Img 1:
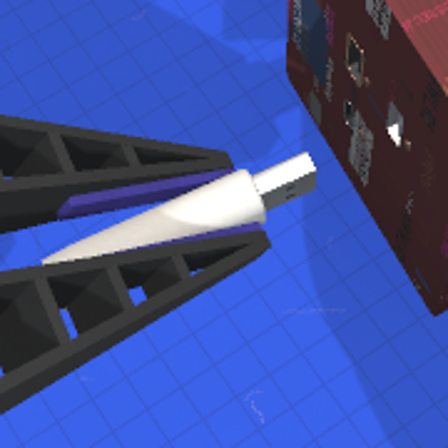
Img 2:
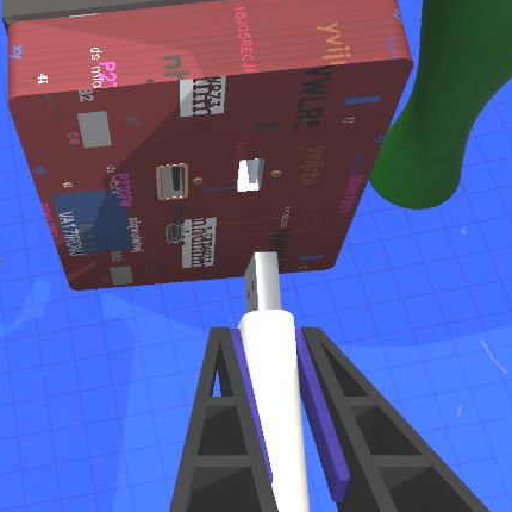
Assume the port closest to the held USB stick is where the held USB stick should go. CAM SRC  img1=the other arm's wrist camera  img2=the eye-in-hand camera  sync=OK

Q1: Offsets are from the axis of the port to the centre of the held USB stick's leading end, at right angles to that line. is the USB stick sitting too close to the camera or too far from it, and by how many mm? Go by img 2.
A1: too far from the camera, 3.0 mm
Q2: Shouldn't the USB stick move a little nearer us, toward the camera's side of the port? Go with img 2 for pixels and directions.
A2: Yes
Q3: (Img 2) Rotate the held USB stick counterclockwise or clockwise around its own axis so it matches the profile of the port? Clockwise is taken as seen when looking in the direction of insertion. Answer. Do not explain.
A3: counterclockwise
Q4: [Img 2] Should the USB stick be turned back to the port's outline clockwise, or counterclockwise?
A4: counterclockwise
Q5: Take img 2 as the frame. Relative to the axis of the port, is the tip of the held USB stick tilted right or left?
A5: right
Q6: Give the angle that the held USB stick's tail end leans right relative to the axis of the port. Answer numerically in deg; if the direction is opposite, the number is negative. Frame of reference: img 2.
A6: -3.7
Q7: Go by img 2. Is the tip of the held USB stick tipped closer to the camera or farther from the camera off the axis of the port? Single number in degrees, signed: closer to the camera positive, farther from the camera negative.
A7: 2.8
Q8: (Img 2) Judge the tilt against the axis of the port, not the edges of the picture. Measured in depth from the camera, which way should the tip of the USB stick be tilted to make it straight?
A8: Away from the camera
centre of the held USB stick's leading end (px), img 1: (311, 170)
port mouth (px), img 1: (394, 123)
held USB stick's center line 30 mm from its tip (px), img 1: (169, 233)
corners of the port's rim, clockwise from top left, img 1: (390, 99), (403, 119), (398, 147), (386, 127)
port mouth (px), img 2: (250, 175)
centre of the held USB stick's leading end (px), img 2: (260, 262)
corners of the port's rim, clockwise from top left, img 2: (239, 160), (264, 158), (259, 189), (236, 191)
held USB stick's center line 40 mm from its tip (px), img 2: (274, 467)
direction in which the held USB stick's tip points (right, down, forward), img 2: [0.00, -0.94, 0.35]
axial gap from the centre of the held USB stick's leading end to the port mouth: 18.4 mm
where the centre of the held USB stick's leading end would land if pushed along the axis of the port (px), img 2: (248, 183)
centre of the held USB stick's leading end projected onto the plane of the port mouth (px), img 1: (393, 130)
